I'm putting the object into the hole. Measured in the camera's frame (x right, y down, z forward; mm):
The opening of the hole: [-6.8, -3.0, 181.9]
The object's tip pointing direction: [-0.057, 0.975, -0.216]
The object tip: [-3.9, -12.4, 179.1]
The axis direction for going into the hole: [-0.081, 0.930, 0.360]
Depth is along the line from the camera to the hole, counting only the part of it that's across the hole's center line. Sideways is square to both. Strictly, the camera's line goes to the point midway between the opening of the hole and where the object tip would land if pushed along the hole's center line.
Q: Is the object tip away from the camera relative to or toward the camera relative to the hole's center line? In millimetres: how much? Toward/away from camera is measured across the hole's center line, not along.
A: 1 mm away
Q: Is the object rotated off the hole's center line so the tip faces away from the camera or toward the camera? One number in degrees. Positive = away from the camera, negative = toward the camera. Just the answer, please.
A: -34
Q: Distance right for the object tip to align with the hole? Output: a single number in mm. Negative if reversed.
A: -2
